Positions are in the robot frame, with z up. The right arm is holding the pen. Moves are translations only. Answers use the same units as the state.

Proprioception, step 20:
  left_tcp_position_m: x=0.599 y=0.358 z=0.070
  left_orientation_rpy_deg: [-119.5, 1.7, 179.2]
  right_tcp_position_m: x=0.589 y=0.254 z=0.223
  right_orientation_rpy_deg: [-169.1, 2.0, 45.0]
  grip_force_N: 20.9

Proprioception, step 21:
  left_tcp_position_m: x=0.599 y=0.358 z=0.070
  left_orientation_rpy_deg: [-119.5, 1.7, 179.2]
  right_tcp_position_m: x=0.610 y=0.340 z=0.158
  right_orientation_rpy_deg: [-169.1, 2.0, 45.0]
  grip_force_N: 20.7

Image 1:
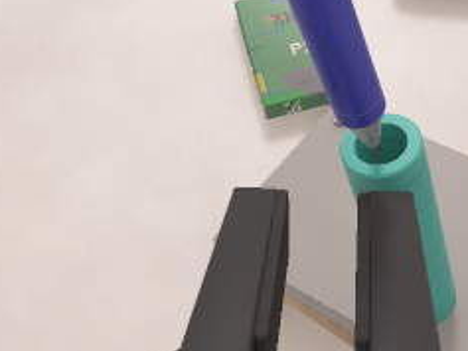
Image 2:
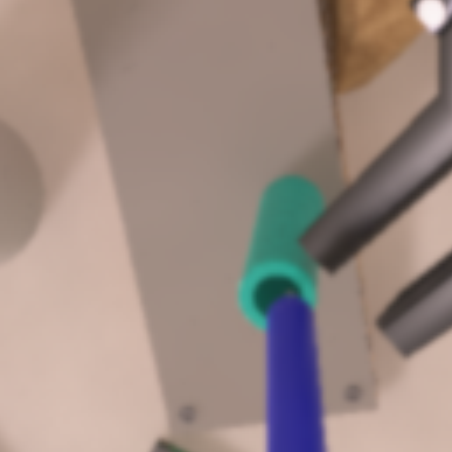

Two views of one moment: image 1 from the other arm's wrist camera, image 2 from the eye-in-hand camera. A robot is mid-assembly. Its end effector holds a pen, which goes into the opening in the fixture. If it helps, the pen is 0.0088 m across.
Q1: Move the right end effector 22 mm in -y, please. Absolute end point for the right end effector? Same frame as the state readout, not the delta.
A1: x=0.610 y=0.318 z=0.158
